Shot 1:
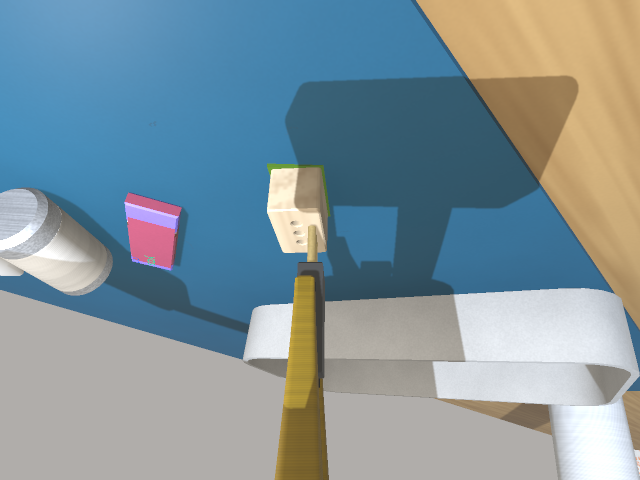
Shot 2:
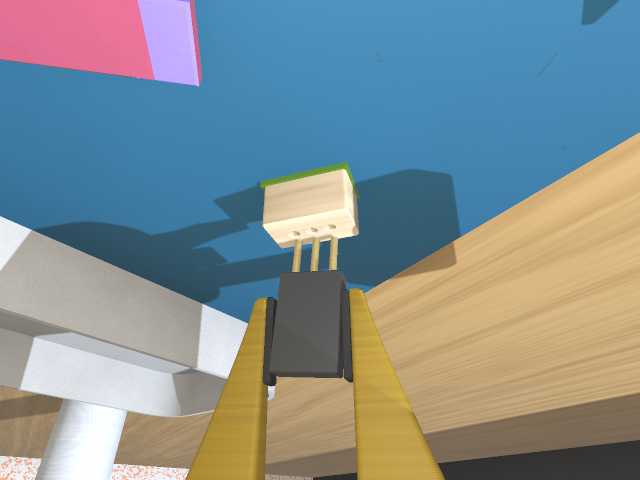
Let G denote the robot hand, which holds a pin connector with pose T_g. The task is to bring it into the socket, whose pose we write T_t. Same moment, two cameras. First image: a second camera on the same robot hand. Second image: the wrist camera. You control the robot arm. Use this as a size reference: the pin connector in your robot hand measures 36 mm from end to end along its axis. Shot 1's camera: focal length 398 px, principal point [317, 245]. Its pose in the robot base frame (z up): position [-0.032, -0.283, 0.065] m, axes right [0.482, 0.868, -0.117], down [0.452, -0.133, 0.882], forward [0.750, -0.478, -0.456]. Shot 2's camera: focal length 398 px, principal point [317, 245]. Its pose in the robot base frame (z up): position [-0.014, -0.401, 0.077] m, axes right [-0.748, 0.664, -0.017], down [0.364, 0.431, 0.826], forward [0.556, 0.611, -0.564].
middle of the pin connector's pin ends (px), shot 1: [313, 235]
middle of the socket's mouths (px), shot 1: [299, 233]
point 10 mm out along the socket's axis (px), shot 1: [297, 267]
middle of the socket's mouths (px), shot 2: [311, 230]
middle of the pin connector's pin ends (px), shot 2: [316, 239]
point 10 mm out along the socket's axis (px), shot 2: [311, 264]
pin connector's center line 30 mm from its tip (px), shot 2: [308, 349]
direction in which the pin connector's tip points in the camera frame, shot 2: [0.07, -0.88, 0.46]
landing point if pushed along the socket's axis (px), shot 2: [316, 237]
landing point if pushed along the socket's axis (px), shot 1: [313, 233]
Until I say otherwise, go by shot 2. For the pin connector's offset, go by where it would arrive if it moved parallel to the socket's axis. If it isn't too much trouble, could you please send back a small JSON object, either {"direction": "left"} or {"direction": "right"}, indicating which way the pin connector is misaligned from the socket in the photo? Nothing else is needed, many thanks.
{"direction": "right"}
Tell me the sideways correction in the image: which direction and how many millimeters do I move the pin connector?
Left, 1.3 mm
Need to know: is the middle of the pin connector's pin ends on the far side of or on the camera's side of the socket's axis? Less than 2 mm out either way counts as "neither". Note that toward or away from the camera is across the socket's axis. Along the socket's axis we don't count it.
far side
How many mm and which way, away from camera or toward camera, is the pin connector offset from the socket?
3.6 mm away from the camera.
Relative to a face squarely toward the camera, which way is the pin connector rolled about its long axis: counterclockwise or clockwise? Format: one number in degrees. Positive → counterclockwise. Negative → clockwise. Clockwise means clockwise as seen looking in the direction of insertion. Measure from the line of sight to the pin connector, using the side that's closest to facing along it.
+18
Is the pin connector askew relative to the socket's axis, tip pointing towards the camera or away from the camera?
towards
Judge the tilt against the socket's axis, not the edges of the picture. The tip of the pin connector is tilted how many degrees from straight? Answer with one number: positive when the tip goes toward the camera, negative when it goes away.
+2°
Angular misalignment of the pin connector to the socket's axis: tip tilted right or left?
right
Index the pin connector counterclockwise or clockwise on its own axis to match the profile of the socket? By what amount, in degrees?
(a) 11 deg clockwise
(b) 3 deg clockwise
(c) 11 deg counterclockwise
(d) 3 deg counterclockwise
d
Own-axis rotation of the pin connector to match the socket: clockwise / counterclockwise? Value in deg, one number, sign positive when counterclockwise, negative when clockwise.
+3
